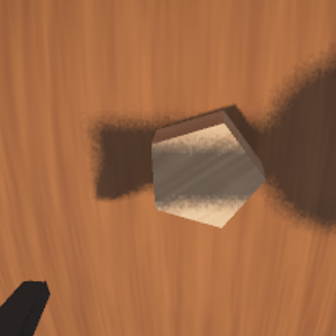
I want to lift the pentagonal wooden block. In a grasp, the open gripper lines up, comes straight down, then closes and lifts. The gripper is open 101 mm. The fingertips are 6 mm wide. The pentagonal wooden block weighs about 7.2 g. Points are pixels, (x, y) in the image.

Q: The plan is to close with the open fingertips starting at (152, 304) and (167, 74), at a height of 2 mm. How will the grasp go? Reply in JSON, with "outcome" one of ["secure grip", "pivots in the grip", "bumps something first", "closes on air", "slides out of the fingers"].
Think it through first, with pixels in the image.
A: Way in: clear.
The fingers overlap it by 10 mm from their tips.
They meet a corner or a slope.
That's too steep for friction to hold.
Answer: {"outcome": "slides out of the fingers"}
